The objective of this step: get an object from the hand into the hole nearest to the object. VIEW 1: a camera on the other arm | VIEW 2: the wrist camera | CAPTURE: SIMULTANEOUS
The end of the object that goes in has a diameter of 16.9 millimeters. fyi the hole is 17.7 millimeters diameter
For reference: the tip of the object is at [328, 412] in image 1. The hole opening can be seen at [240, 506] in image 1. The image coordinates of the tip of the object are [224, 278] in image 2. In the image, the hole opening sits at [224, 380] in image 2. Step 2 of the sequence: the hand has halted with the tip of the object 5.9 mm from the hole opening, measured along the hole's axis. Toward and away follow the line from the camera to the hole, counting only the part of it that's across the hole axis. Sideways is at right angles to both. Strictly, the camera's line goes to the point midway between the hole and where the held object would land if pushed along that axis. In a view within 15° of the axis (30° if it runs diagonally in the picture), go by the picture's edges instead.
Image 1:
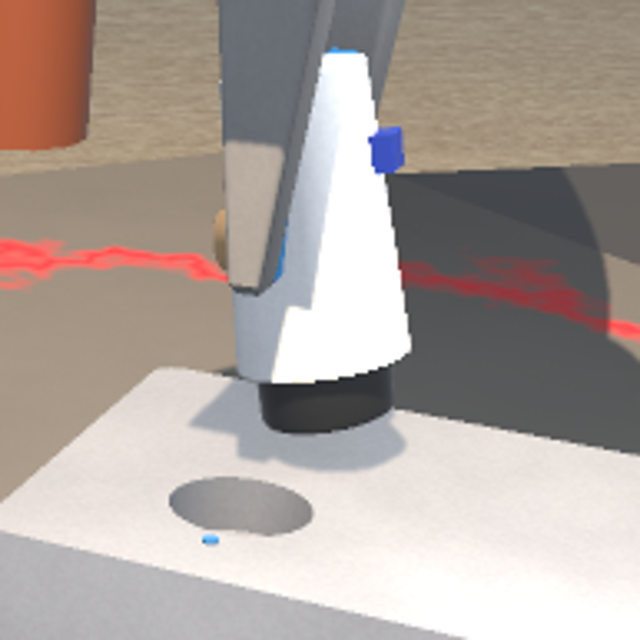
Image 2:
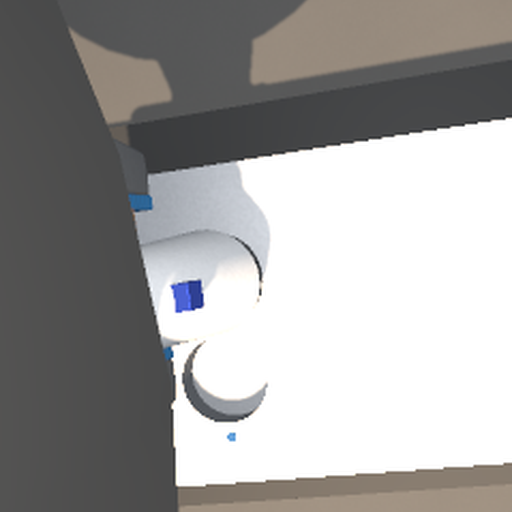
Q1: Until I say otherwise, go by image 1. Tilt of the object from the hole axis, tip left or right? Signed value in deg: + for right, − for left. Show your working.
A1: Tip at [328, 412]
30 mm back along its center line: [302, 168]
If it were straight, that would be at [365, 168]
The difference has a component of 62.5 px left
At about 8.47 px/mm, that's 62.5 / 8.47 = 7.4 mm
Its back end leans asin(7.4 / 30) = 14° that way, so its tip points right
Answer: 14
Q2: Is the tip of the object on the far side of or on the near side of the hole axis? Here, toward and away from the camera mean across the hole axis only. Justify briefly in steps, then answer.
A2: Image 1: tip at [328, 412], hole at [240, 506]
Image 2: tip at [224, 278], hole at [224, 380]
Let g be the gap along the axis, d the offset away from image 1's camera, and s the offset to the right in image 1
s ≈ 9.2 mm
In image 1 it looks 12.7 mm out along the axis: 0.92 g + 0.39 d - 0.01 s = 12.7
In image 2 it looks -15.2 mm across the axis (down is positive): -0.95 d + 0.3 s = -15.2
Solving: g = 5.9 mm, d = 18.9 mm
Answer: far side
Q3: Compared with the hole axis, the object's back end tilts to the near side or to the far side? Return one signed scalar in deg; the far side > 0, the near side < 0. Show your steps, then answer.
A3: If it were straight, the object would be seen about 70° from end-on
It's seen about 73° from end-on
Its back end leans 73 - 70 = 3° to the far side, so its tip points to the near side
Answer: 3
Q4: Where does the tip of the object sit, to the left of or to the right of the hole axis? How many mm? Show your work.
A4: Tip at [328, 412], hole at [240, 506]
Gap along the axis ≈ 5.9 mm
Pushed straight in, it lands at [321, 456]
Its miss has a component of 73.4 px right
Scale that way ≈ 8.0 px/mm
Offset = 73.4 / 8.0 = 9.2 mm
Answer: right, 9.2 mm
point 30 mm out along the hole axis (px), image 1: [272, 256]
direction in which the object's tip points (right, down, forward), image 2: [0.43, -0.15, 0.89]
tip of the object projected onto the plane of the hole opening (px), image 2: [231, 276]
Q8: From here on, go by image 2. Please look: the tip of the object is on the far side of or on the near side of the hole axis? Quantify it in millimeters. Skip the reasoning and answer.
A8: near side, 11.7 mm
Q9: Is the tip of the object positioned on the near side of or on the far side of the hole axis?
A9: near side
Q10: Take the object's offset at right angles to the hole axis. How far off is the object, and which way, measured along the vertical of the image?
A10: 17.4 mm toward the top
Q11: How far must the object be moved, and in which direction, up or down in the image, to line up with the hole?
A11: 17.4 mm down
